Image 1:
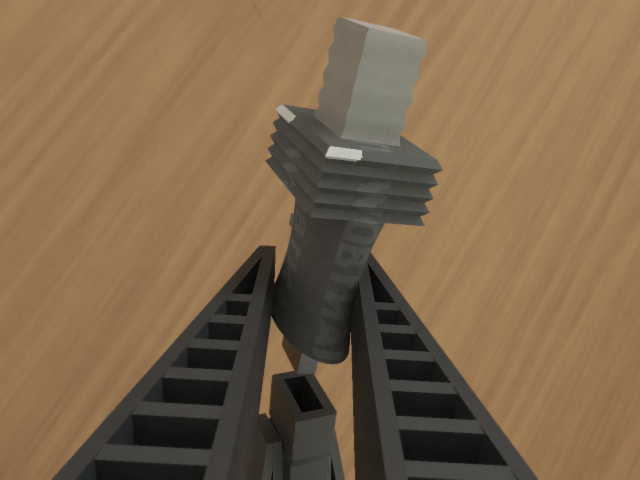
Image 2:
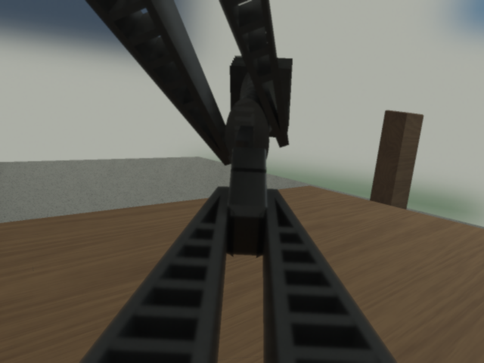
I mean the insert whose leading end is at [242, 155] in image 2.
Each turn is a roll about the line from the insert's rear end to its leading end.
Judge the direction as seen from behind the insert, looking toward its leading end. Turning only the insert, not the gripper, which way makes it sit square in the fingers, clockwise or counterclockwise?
clockwise
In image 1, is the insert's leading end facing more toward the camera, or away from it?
away
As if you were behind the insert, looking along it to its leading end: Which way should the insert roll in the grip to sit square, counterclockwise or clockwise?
clockwise
